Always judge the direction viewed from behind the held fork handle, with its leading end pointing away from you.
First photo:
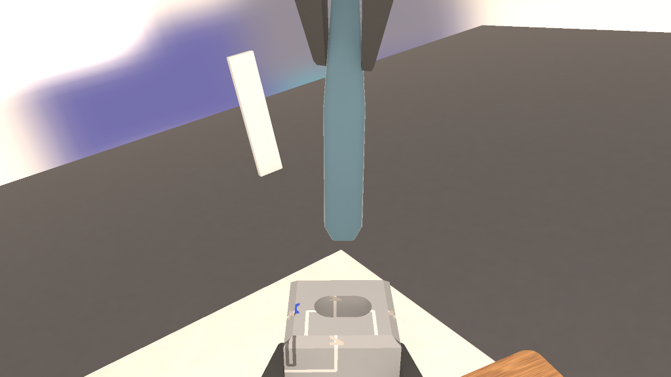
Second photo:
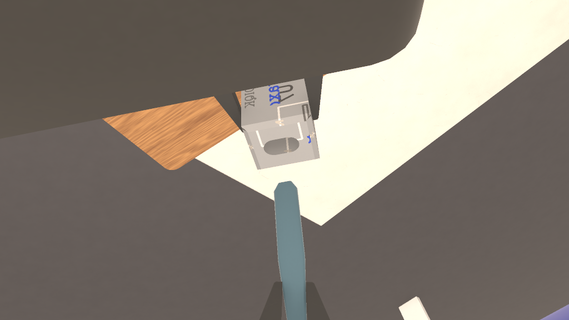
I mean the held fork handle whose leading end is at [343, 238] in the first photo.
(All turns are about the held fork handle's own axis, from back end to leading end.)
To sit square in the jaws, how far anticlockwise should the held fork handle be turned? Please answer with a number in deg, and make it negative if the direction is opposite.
-11
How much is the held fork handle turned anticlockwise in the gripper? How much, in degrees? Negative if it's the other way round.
11
